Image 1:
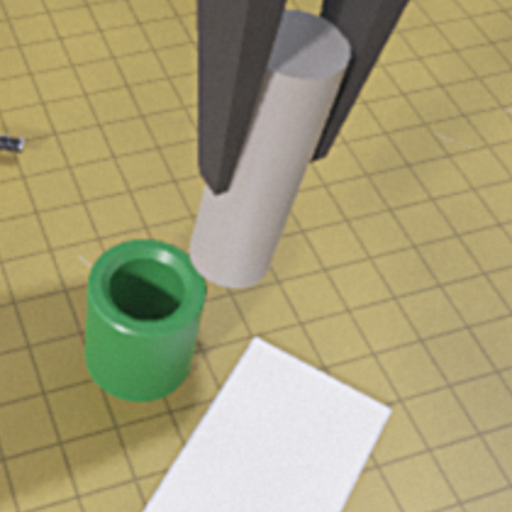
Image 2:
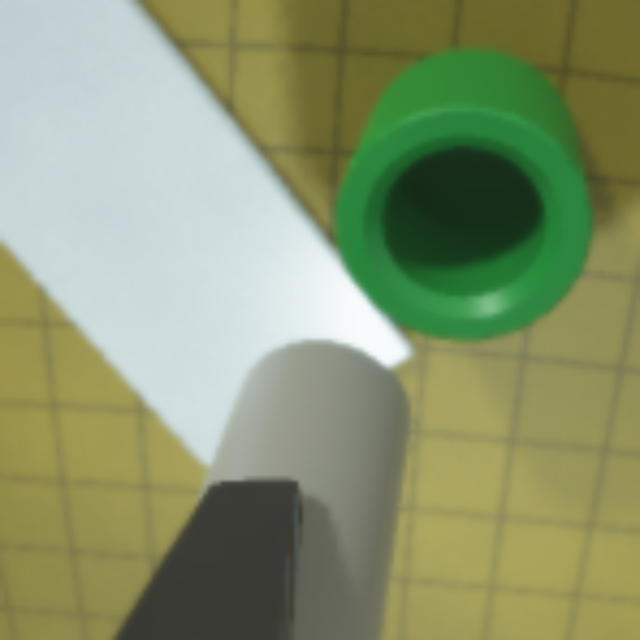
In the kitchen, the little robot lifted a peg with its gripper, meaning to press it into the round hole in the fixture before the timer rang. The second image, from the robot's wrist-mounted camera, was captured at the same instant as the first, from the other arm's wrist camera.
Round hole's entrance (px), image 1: (147,284)
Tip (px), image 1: (230,254)
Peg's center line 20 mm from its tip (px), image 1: (256,172)
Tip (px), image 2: (323,416)
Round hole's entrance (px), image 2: (463,229)
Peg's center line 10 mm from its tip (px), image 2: (304,492)
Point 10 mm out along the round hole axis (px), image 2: (458,273)
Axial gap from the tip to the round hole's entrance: 17 mm
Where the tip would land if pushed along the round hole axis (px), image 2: (349,322)
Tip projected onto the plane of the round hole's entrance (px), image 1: (216,311)
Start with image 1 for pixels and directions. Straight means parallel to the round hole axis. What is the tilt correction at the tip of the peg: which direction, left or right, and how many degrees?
Right, 2.3°
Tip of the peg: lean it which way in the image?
Right
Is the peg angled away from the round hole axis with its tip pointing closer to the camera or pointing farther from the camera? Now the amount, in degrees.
1.1 degrees closer
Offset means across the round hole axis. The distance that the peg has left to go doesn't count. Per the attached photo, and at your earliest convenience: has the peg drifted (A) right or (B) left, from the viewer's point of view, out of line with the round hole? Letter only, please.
A
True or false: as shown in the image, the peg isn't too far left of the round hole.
True
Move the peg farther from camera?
Yes
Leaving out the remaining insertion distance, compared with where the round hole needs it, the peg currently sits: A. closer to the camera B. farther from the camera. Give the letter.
A
